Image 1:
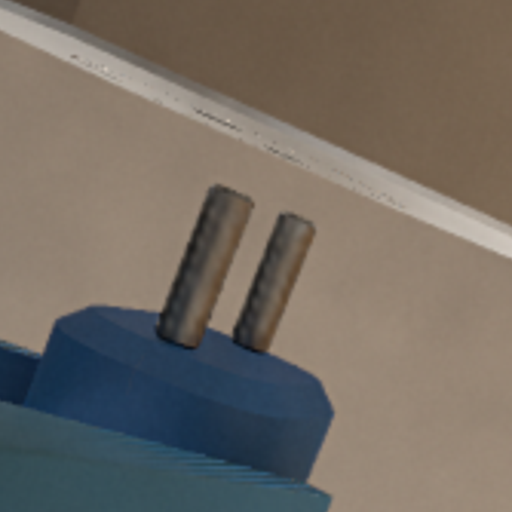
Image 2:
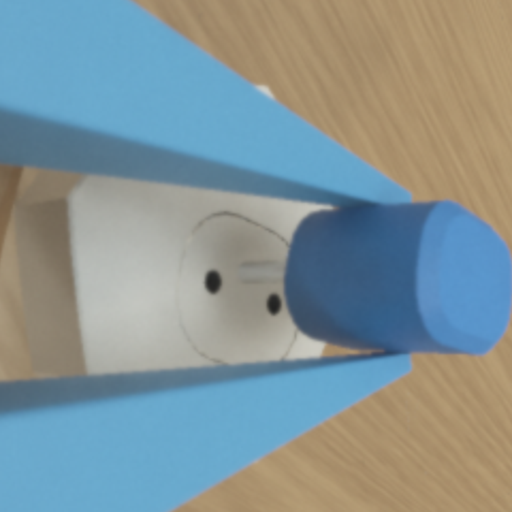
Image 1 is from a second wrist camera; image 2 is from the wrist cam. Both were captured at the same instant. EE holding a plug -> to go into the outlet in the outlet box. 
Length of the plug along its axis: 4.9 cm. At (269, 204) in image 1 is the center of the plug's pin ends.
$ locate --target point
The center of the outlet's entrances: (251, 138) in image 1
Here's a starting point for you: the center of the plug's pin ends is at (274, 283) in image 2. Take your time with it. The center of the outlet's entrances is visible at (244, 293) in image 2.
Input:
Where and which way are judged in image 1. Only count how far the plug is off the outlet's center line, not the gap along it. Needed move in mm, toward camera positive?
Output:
2 mm

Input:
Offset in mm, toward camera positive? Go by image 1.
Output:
-2 mm

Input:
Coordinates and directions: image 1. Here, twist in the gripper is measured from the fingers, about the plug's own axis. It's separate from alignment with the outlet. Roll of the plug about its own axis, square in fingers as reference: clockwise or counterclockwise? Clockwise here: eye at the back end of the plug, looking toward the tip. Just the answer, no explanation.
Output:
clockwise

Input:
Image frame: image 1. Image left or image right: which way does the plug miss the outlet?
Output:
Image right
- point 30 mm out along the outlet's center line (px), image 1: (143, 418)
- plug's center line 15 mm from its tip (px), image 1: (215, 341)
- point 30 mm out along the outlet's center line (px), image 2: (356, 292)
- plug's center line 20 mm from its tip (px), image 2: (348, 282)
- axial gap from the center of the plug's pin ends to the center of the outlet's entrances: 5 mm
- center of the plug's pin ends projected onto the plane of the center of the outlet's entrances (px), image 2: (257, 283)
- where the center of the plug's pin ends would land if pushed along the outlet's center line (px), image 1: (288, 155)

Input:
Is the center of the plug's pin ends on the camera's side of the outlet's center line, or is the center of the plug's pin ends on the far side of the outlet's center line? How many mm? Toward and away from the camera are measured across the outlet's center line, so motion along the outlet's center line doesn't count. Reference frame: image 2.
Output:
4 mm to the far side

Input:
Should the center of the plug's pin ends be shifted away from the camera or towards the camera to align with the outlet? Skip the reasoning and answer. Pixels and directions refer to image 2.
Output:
towards
